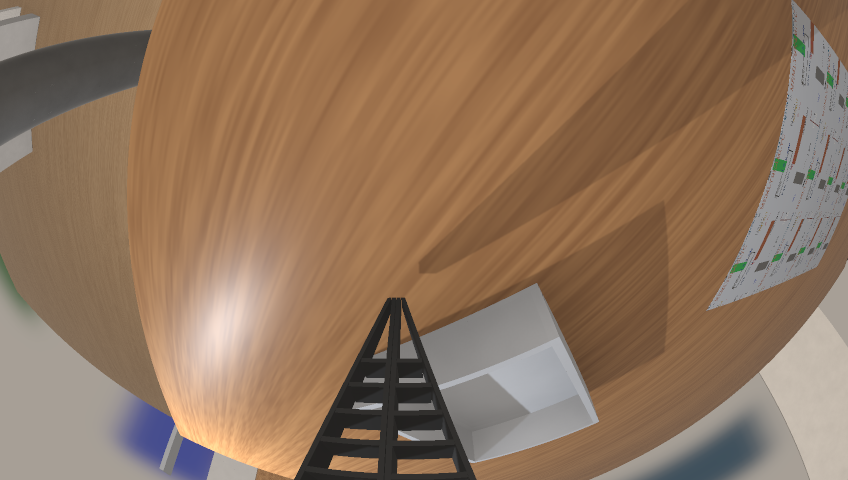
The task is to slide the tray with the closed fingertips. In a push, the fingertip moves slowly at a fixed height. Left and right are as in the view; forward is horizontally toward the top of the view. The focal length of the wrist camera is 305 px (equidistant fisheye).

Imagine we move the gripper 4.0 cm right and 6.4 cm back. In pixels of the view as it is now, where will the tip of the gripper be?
(479, 382)

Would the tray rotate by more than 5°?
No
